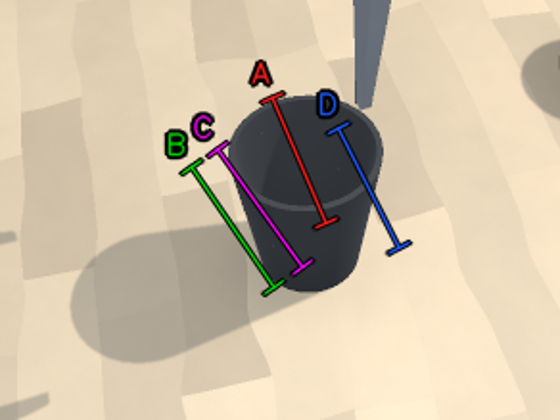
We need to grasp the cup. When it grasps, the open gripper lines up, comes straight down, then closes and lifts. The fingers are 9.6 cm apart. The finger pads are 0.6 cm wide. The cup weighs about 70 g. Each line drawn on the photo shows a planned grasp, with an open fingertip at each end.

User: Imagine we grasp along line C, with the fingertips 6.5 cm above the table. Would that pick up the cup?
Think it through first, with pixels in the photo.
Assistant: Open fingertips: (217, 149) and (302, 267)
Way in: clear.
The fingers overlap it by 2.5 cm from their tips.
They meet a corner or a slope.
That's too steep for friction to hold.
Answer: No.
